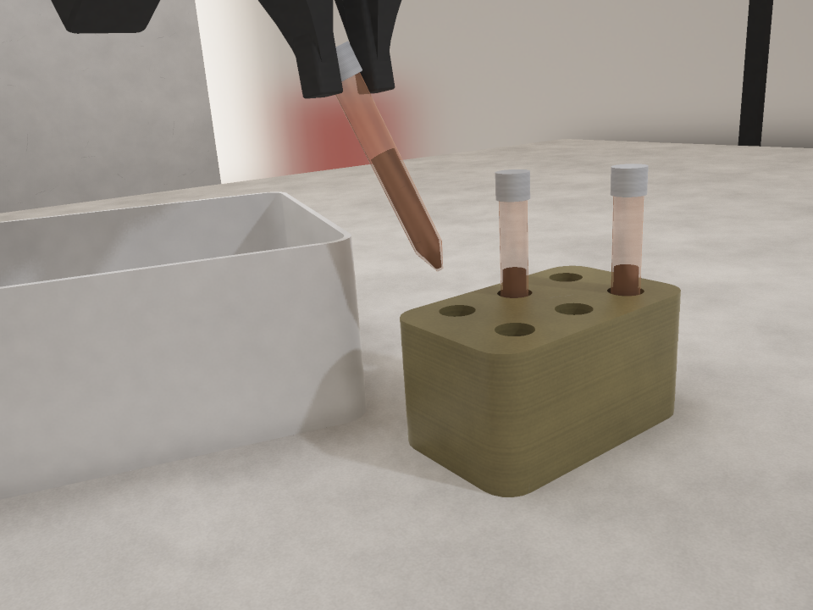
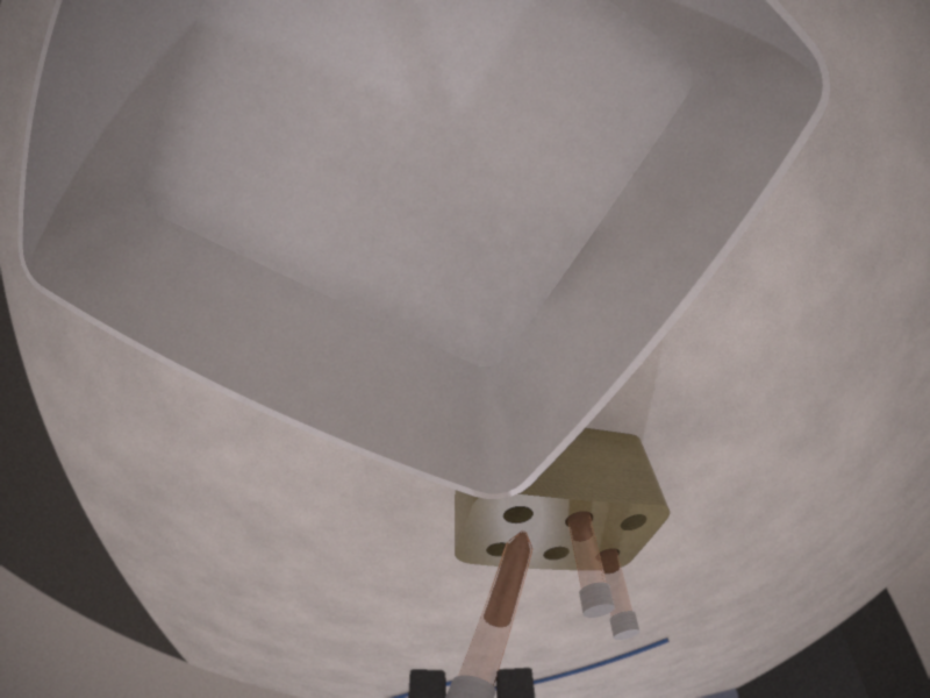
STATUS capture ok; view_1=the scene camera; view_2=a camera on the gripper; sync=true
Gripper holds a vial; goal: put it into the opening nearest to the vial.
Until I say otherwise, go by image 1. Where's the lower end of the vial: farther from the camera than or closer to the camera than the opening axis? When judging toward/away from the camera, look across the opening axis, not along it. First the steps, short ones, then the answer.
Image 1: tip at [439, 269], opening at [457, 310]
Image 2: tip at [523, 532], opening at [518, 515]
Let g be the gap along the axis, d the offset away from image 1's camera, and s the offset to the right in image 1
s ≈ -5.1 mm
In image 1 it looks 14.0 mm out along the axis: 0.95 g + 0.31 d = 14.0
In image 2 it looks 1.3 mm across the axis (right is positive): 0.87 d + 0.5 s = 1.3
Solving: g = 13.3 mm, d = 4.4 mm
Answer: Farther
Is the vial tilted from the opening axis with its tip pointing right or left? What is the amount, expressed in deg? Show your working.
Tip at [439, 269]
50 mm back along its center line: [371, 132]
If it were straight, that would be at [431, 114]
The difference has a component of 60.6 px left
At about 3.21 px/mm, that's 60.6 / 3.21 = 18.9 mm
Its tail end leans asin(18.9 / 50) = 22° that way, so its tip points right
Answer: 22° right
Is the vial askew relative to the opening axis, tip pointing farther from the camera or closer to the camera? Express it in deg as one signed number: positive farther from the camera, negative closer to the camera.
5
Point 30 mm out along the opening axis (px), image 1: [453, 221]
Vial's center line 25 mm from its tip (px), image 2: [509, 579]
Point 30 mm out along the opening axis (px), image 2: [525, 580]
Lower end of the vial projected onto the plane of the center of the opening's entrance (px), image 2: [520, 504]
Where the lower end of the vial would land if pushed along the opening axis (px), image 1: [441, 307]
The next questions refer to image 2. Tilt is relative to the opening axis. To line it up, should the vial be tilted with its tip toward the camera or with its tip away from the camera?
Tilt it 17° with its tip toward the camera.
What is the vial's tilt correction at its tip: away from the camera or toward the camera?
The tip needs 17° toward the camera.
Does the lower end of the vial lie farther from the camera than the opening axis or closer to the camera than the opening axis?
Closer
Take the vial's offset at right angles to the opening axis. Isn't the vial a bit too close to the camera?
Yes
